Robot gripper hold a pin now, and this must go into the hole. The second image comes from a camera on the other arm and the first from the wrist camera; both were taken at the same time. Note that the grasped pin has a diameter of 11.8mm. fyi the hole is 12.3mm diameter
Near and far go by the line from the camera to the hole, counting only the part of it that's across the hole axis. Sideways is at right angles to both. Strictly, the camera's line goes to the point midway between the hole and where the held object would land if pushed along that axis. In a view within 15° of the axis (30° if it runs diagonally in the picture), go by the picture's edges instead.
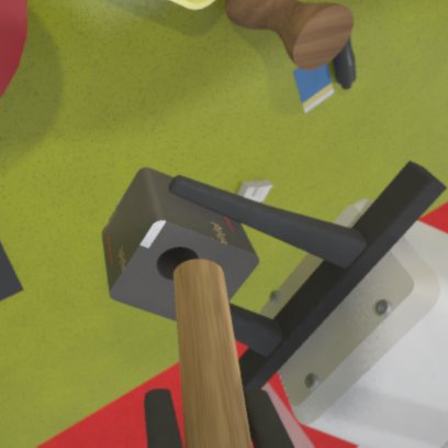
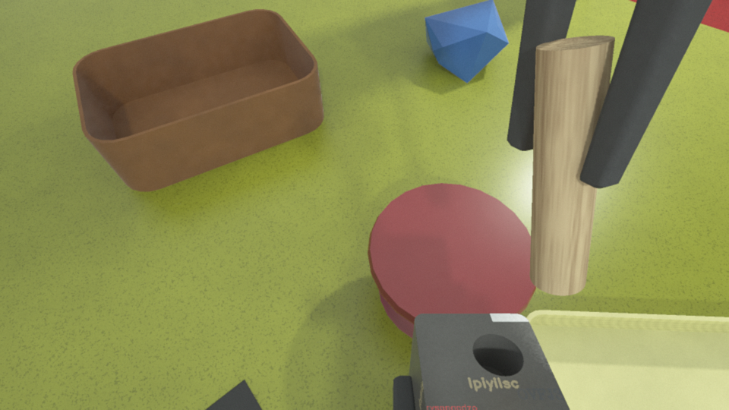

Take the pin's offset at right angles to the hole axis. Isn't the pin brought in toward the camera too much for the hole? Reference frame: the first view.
Yes
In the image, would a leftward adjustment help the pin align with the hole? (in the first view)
Yes
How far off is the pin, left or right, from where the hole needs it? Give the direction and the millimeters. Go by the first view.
4 mm right
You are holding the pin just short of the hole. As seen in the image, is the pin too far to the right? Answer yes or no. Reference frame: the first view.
Yes
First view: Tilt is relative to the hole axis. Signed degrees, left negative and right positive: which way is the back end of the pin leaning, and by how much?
-10°
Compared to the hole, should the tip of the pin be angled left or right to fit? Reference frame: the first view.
Left.
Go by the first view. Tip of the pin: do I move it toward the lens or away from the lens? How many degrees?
Away from the lens, 6°
